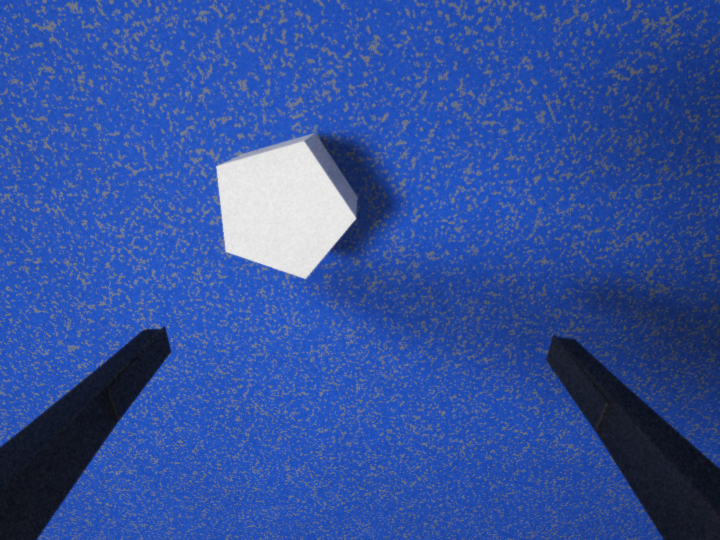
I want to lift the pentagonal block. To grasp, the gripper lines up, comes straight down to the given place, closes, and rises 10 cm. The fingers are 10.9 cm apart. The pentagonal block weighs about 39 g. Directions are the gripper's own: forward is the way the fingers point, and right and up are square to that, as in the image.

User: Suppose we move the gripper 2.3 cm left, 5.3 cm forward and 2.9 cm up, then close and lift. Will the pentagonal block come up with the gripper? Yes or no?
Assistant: Yes

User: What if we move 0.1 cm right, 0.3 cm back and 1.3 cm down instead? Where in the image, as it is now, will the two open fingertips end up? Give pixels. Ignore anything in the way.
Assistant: [176, 381] and [545, 389]

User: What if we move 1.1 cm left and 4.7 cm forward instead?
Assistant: [197, 268] and [468, 274]

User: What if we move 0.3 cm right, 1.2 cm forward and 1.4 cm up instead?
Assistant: [189, 278] and [552, 286]
